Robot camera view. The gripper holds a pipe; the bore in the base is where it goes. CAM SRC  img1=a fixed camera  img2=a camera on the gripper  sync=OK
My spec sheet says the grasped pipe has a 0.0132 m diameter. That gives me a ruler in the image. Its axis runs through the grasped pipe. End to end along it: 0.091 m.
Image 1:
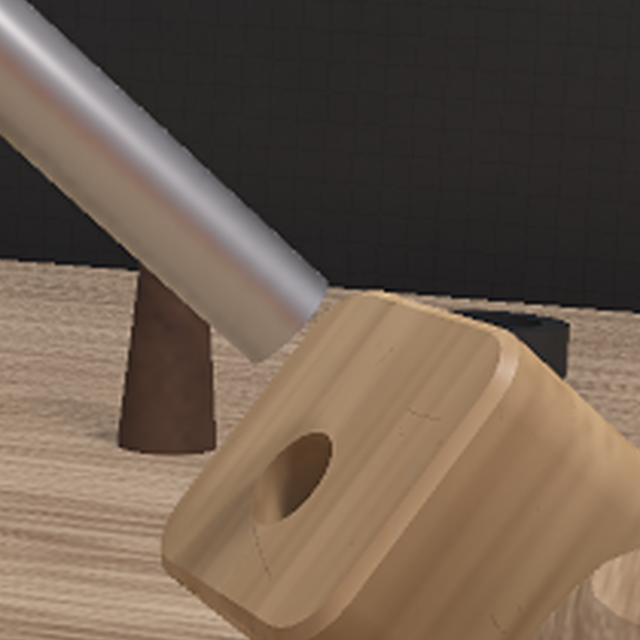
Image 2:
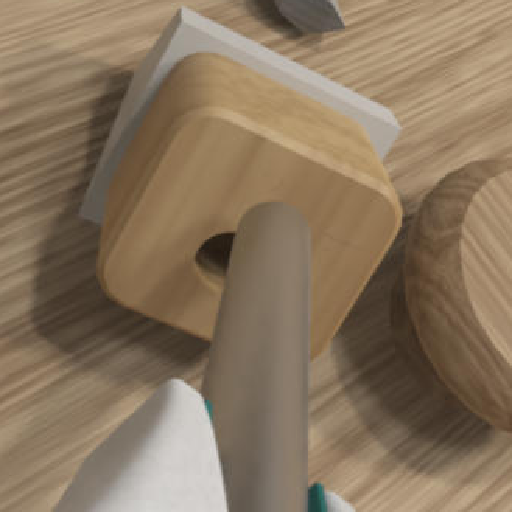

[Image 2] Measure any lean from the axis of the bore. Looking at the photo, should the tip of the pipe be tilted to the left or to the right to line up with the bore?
To the left.

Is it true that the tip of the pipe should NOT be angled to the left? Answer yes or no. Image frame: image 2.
no

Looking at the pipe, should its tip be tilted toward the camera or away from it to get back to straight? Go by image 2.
toward

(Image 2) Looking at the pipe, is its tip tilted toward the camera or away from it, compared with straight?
away

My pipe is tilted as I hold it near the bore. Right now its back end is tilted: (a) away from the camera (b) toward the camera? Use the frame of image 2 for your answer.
b

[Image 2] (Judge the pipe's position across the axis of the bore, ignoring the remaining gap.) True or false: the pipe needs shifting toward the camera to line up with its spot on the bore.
False

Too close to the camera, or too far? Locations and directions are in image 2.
Too close.

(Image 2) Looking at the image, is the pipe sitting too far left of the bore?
No
